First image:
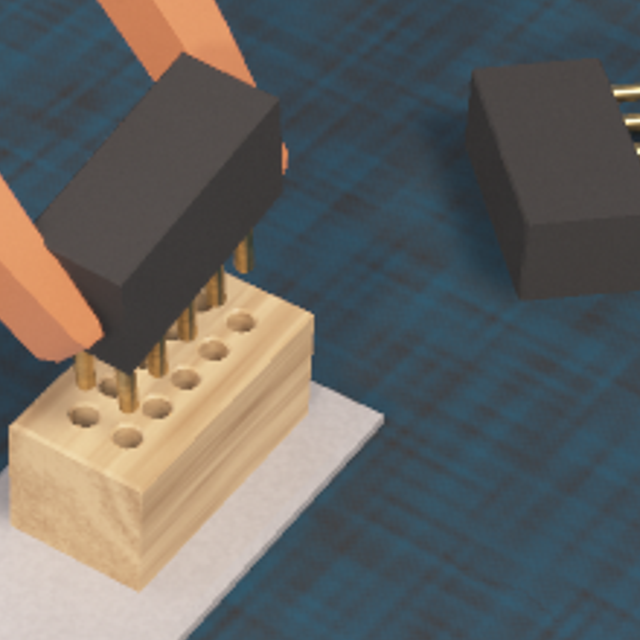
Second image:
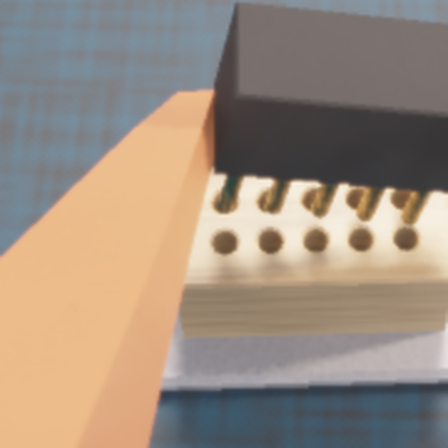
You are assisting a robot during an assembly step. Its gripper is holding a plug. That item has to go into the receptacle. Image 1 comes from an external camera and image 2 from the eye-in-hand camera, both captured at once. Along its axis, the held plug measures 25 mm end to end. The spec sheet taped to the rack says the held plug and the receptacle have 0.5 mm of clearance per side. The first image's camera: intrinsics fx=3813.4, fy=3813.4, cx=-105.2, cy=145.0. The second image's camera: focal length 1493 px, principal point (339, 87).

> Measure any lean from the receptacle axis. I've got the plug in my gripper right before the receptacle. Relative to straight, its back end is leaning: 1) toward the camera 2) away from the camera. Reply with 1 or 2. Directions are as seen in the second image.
2
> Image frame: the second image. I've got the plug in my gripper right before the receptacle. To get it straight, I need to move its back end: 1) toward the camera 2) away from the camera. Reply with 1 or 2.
1
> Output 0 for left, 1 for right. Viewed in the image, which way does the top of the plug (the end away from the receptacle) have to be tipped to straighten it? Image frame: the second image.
0
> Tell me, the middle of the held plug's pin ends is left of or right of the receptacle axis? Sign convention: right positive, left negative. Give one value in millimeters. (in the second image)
0
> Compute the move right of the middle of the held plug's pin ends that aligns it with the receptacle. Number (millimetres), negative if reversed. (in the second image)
0
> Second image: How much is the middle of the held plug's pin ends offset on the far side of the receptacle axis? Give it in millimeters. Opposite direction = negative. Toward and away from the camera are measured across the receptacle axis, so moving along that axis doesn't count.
0
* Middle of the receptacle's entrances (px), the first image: (164, 366)
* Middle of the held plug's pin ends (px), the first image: (166, 323)
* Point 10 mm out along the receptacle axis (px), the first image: (166, 293)
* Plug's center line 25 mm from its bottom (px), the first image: (152, 165)
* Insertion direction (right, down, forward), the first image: [0.02, 0.76, 0.65]
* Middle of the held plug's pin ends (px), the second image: (318, 190)
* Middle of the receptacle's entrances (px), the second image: (314, 219)
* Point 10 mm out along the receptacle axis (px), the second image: (316, 177)
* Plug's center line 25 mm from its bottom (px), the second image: (371, 61)
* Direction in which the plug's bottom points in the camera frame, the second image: [-0.22, 0.55, 0.81]
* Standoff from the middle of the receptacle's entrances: 6 mm
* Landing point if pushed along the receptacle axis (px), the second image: (317, 216)
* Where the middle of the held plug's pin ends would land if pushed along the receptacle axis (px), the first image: (164, 370)
